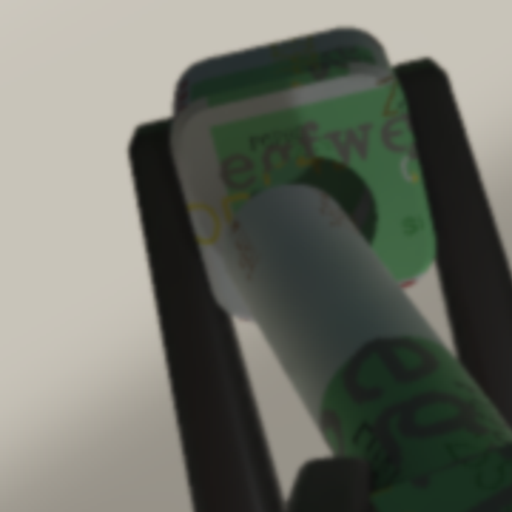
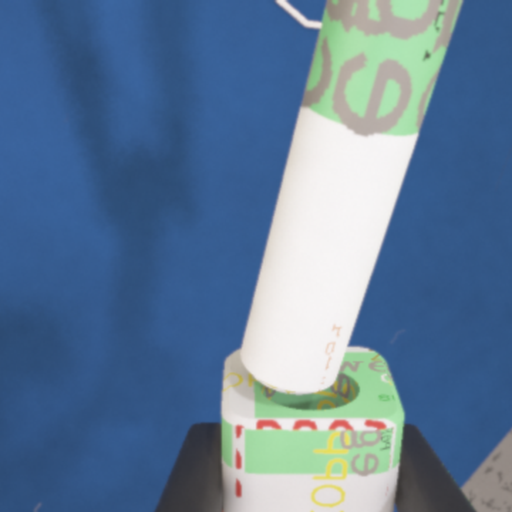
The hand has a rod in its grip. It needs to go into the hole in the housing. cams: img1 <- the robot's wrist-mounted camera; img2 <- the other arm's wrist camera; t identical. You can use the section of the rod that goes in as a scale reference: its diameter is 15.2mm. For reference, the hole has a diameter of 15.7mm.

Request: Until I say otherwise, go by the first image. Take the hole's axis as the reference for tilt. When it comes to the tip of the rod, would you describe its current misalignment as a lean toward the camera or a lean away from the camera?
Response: Toward

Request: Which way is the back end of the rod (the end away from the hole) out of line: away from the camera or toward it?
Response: Away from the camera

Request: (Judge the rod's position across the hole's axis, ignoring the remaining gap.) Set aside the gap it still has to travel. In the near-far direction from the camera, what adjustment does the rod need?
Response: Move it nearer the camera.

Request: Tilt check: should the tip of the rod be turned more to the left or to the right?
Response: right

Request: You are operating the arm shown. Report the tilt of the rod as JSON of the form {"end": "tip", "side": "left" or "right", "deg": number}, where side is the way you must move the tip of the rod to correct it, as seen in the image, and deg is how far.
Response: {"end": "tip", "side": "right", "deg": 13}

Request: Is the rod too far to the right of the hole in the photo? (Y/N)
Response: N

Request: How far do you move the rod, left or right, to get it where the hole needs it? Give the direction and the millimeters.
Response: 3.7 mm right

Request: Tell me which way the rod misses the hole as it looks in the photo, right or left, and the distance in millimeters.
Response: Left, 3.7 millimeters
